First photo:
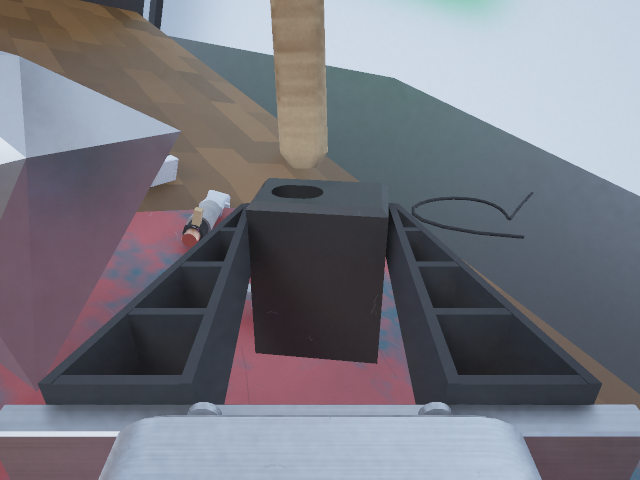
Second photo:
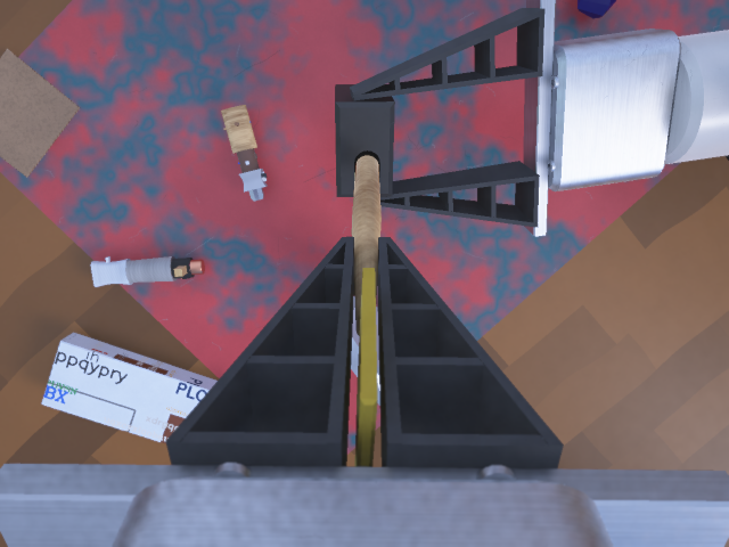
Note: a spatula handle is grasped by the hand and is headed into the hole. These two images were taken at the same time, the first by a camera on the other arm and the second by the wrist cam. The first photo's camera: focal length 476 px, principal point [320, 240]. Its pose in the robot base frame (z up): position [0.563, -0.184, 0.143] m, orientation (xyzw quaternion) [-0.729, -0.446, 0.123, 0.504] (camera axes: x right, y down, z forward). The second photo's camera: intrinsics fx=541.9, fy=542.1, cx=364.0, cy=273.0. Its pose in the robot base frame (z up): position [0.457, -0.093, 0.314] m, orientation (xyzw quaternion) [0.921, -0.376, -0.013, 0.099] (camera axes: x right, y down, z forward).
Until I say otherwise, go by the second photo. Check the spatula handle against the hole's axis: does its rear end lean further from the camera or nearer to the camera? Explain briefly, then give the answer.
Leading end at [366, 169]
50 mm back along its center line: [366, 220]
If it were straight, that would be at [374, 213]
The difference has a component of 5.3 px further from the camera
At about 3.02 px/mm, that's 5.3 / 3.02 = 1.8 mm
Its rear end leans asin(1.8 / 50) = 2° that way, so its leading end points nearer to the camera
Answer: Further
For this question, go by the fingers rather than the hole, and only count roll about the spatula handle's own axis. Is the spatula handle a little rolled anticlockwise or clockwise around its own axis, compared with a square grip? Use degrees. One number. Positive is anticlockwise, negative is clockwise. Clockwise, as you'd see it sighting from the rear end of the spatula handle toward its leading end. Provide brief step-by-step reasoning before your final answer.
Across its leading end, its midline runs from [360, 168] to [373, 169]
Square in the fingers, that would run from [360, 169] to [373, 169]
So it's rolled about 2° clockwise
Answer: -2
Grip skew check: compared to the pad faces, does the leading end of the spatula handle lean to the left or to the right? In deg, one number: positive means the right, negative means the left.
0
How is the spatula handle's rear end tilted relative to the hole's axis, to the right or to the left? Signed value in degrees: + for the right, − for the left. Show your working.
Leading end at [366, 169]
50 mm back along its center line: [366, 220]
If it were straight, that would be at [374, 213]
The difference has a component of 9.4 px to the left
At about 3.22 px/mm, that's 9.4 / 3.22 = 2.9 mm
Its rear end leans asin(2.9 / 50) = 3° that way, so its leading end points to the right
Answer: -3
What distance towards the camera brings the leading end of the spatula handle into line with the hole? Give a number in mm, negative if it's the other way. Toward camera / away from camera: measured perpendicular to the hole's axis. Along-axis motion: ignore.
-2.1
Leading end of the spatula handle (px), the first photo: [304, 165]
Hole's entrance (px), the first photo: [297, 191]
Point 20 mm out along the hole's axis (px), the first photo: [296, 121]
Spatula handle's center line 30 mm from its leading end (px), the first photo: [299, 51]
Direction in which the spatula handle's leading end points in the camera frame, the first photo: [0.03, 0.92, 0.39]
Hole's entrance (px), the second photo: [367, 169]
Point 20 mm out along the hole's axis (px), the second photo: [369, 183]
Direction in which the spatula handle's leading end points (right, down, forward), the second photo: [0.01, -0.49, 0.87]
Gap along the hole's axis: 7.6 mm
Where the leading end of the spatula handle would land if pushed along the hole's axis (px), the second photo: [365, 164]
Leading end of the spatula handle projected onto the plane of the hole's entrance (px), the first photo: [304, 191]
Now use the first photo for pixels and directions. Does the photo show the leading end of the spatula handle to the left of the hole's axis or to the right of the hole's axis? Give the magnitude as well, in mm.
Right, 2.1 mm
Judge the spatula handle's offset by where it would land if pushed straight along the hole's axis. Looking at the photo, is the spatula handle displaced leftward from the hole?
No
